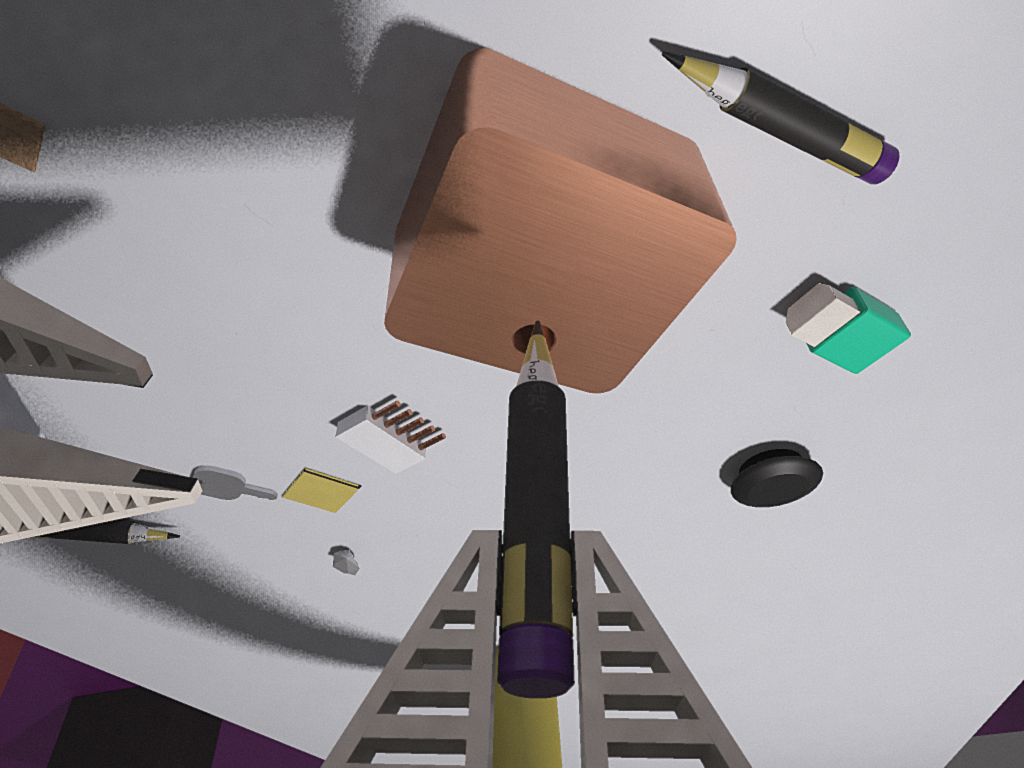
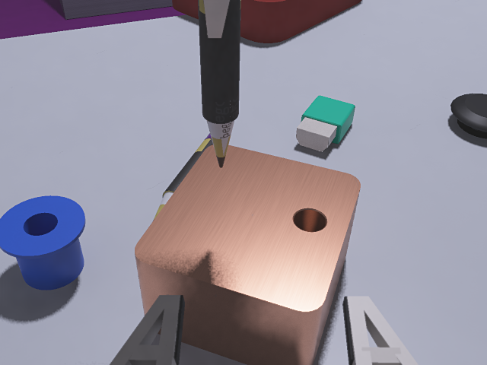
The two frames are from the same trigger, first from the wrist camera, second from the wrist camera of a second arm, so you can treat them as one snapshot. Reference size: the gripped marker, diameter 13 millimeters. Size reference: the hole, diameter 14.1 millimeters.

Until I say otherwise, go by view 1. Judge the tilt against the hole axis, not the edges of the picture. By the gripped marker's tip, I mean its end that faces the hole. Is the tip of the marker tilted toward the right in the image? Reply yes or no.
yes
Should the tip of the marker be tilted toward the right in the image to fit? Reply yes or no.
no
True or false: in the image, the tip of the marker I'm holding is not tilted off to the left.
True
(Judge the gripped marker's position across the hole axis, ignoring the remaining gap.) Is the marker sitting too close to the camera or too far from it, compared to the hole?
Too close
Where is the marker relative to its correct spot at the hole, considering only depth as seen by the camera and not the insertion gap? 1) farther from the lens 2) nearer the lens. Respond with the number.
2
